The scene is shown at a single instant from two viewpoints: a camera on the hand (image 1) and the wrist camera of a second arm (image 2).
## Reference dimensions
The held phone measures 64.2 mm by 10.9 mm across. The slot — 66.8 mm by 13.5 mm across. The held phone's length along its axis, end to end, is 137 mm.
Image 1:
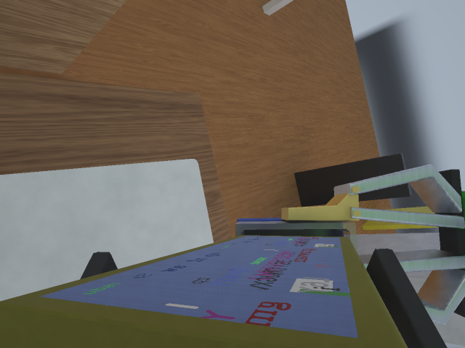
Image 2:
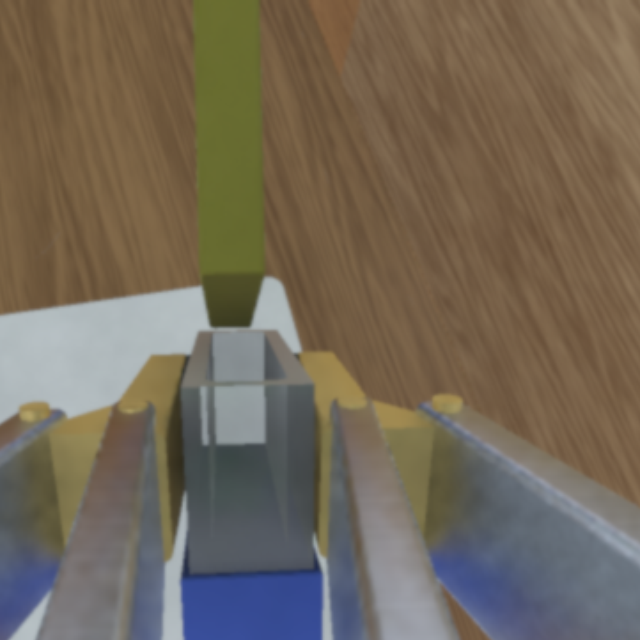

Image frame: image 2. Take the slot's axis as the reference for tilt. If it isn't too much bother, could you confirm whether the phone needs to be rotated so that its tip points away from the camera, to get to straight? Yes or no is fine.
Yes
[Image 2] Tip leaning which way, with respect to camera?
Toward the camera.
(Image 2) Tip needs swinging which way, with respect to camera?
Away from the camera.
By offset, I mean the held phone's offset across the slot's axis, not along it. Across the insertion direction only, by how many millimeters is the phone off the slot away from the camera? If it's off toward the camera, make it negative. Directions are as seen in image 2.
+2.9 mm
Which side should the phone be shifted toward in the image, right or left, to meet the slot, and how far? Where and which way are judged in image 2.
Right, 2.0 mm
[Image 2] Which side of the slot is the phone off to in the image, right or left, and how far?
Left, 2.0 mm
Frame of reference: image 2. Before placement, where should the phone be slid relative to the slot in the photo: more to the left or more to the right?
It should be slid more to the right.
